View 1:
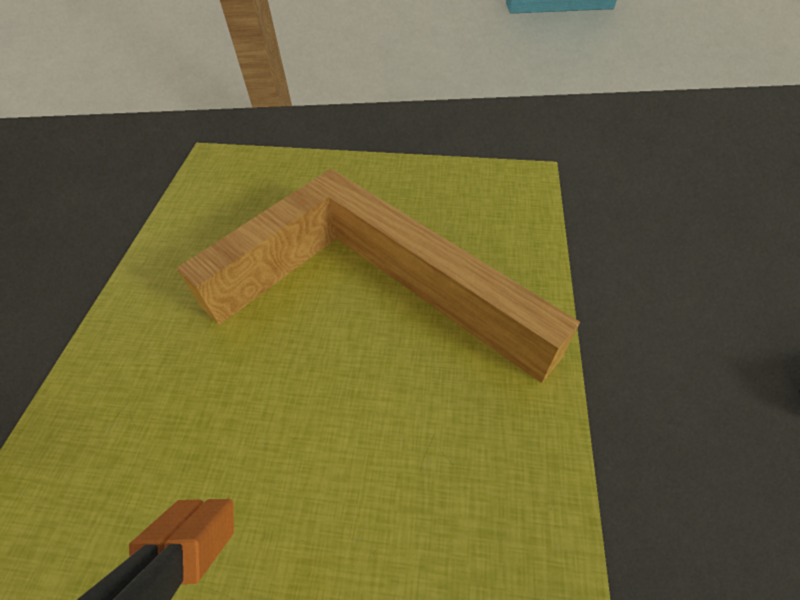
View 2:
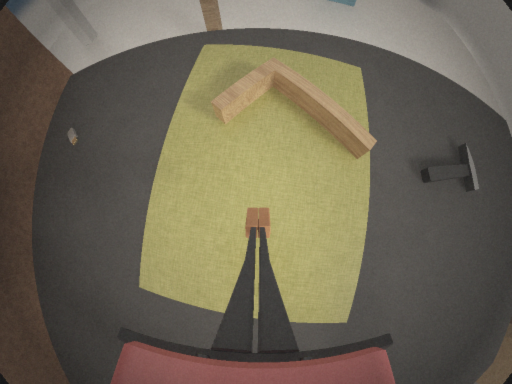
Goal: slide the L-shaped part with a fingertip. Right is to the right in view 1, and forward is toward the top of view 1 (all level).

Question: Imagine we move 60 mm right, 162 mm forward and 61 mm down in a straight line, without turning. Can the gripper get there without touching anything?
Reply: No.
